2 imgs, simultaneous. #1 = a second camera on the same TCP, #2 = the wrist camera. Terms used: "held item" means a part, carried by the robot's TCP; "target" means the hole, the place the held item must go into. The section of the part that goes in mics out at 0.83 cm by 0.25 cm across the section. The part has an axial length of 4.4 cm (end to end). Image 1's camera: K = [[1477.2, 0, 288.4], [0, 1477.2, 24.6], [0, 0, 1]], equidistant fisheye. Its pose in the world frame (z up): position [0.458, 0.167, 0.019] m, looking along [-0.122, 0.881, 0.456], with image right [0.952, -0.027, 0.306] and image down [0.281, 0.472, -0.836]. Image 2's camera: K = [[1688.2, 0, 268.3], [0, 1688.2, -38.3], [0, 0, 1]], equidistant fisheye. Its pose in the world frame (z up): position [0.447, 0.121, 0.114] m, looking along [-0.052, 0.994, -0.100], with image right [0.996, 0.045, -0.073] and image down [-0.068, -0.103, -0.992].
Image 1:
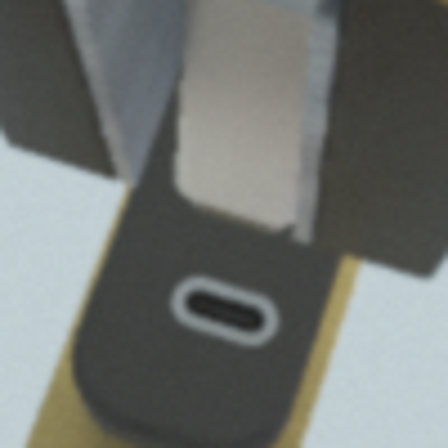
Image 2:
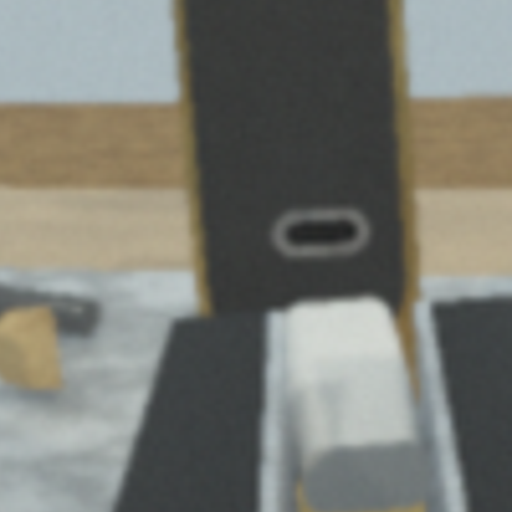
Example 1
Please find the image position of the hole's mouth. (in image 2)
(321, 232)
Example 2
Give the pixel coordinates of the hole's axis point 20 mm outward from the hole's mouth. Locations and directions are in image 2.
(321, 280)
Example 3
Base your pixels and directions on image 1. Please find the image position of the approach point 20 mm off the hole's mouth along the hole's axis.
(225, 249)
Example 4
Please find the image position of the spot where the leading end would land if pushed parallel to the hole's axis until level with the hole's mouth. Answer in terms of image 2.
(329, 231)
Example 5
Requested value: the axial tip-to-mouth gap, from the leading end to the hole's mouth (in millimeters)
31.2 mm
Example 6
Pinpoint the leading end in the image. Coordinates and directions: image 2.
(332, 310)
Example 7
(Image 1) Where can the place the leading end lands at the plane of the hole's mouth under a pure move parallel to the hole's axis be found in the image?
(234, 313)
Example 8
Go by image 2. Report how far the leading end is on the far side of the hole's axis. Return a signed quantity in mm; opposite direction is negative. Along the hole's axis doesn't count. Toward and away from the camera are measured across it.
-0.2
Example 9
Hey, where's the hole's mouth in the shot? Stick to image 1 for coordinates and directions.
(224, 311)
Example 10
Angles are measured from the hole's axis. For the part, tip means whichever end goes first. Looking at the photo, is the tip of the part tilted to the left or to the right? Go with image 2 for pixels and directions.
To the left.
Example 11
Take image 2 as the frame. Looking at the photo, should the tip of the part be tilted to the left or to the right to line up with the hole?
To the right.
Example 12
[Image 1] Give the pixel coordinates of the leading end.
(238, 209)
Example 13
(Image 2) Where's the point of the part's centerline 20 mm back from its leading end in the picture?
(345, 376)
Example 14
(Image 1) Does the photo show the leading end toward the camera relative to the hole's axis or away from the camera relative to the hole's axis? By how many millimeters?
Toward, 0.2 mm
